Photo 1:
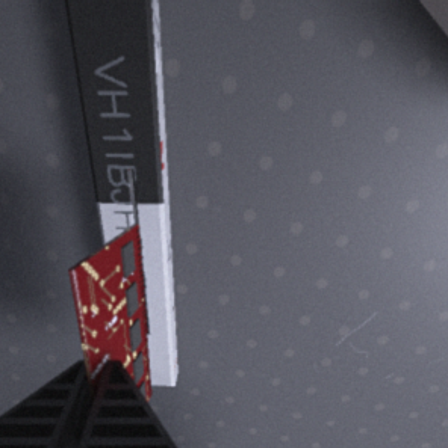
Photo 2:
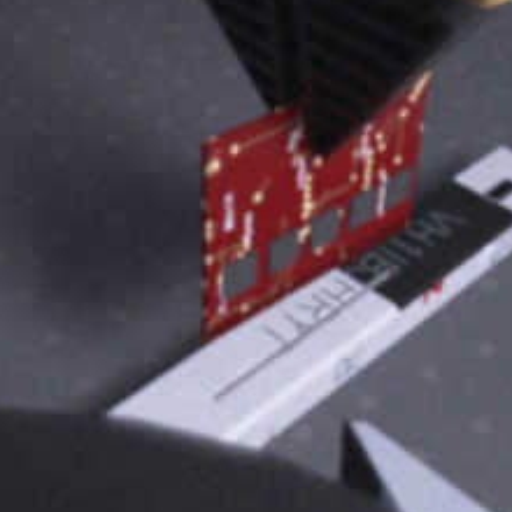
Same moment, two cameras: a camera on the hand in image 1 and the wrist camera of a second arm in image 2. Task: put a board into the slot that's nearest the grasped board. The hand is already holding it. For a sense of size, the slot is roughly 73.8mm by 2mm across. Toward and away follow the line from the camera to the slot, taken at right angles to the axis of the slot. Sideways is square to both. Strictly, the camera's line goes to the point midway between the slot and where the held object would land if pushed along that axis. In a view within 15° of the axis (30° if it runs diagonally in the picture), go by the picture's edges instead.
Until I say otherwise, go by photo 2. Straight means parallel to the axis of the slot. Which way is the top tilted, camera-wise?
Away from the camera.
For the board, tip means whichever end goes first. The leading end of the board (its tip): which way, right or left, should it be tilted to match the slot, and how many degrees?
Left, 4°
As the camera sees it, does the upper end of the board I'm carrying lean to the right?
No
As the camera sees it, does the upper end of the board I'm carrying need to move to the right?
Yes
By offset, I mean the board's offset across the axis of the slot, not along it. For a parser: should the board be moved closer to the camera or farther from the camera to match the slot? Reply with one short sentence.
It should be moved farther from the camera.
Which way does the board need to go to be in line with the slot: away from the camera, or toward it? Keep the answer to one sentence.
It needs to go away from the camera.
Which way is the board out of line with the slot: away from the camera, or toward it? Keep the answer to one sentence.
It is out of line toward the camera.
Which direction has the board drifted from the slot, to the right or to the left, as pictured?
It has drifted to the left.
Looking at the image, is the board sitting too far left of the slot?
Yes
